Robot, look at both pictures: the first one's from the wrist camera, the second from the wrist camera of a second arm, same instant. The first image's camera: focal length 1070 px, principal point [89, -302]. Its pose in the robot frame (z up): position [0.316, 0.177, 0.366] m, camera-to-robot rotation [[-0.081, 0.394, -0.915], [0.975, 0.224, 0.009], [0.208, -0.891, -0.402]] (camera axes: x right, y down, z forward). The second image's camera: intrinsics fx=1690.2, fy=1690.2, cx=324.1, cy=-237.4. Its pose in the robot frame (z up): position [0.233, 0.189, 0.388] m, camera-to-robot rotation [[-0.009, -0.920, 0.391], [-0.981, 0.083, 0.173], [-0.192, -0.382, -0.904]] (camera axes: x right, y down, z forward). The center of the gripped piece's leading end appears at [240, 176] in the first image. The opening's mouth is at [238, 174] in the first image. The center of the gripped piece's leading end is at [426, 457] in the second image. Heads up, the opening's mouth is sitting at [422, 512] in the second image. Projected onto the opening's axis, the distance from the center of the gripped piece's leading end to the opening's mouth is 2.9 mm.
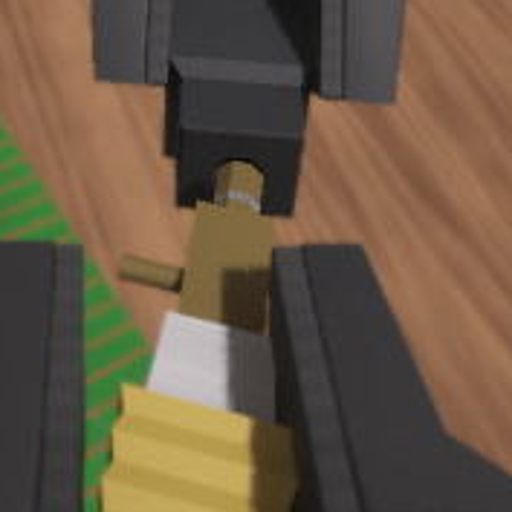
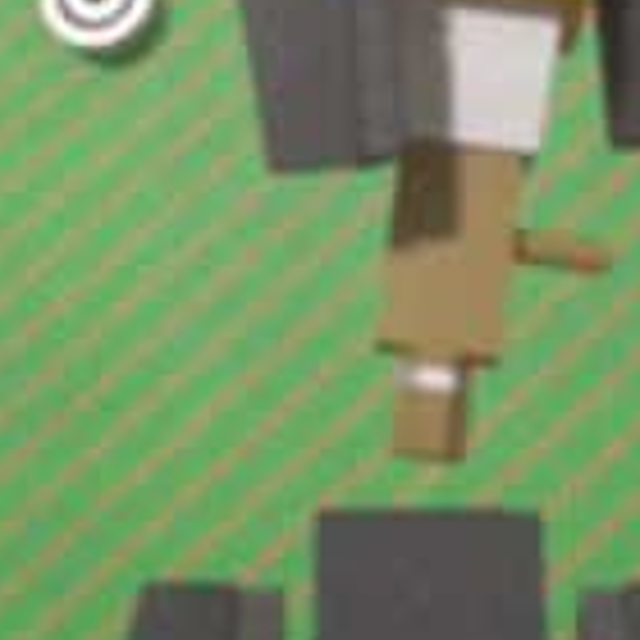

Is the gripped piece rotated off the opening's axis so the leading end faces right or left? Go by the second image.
left

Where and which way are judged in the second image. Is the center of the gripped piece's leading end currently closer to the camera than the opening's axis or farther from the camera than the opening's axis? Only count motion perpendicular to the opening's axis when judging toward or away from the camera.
closer

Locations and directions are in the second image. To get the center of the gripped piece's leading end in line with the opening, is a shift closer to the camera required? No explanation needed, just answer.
no
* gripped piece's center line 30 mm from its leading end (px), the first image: [197, 492]
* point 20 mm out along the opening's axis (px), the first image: [245, 362]
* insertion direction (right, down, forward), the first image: [0.09, -0.44, 0.89]
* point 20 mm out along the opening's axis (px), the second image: [415, 176]
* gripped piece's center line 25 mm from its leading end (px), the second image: [471, 48]
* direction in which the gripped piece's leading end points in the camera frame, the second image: [-0.14, 0.89, -0.43]
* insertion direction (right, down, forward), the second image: [0.00, 0.90, -0.44]
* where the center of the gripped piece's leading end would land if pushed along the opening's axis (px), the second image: [427, 510]
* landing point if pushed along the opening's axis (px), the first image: [239, 153]
